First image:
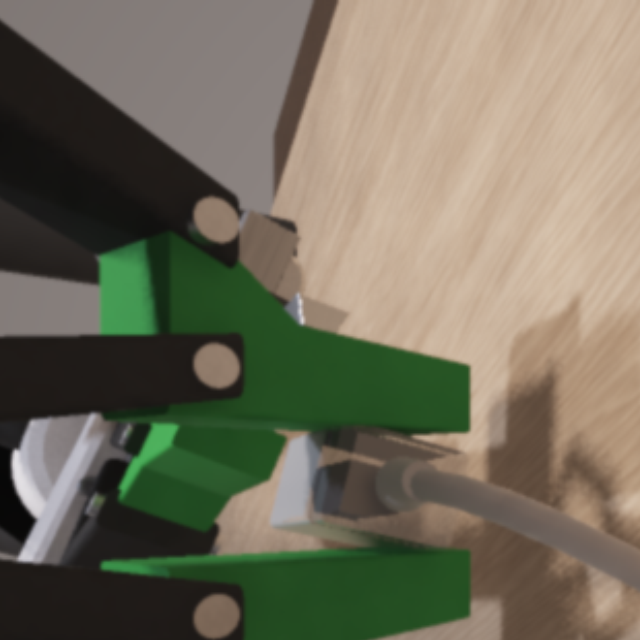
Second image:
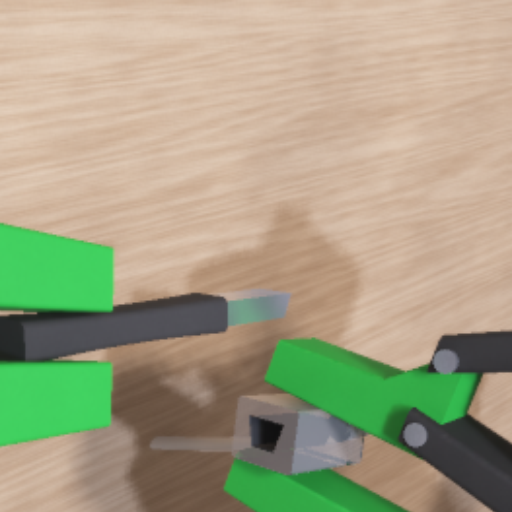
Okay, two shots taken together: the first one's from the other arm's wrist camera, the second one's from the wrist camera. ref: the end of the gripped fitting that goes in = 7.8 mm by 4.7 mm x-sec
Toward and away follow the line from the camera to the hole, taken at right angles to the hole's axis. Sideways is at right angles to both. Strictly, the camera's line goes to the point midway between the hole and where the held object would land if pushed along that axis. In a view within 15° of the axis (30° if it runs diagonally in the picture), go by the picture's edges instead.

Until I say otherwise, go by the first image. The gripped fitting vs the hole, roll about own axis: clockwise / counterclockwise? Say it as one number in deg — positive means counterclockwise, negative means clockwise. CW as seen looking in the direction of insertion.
+1
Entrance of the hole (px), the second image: (264, 434)
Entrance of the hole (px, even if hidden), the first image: (340, 495)
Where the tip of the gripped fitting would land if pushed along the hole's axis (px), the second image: (305, 305)
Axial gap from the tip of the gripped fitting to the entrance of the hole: 8.4 mm
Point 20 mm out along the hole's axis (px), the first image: (299, 503)
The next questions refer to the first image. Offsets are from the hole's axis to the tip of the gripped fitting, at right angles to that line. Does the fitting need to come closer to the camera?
Yes.
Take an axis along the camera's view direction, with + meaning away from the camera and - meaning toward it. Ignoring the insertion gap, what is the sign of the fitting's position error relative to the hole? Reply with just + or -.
+
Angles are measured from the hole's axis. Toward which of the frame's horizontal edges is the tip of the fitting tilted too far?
Toward the top edge
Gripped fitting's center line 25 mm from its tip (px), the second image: (169, 317)
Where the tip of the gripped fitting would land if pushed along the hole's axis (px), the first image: (339, 304)
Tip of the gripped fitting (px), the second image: (275, 303)
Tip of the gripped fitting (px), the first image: (321, 316)
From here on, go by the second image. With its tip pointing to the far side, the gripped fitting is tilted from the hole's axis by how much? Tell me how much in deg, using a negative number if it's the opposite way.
-1
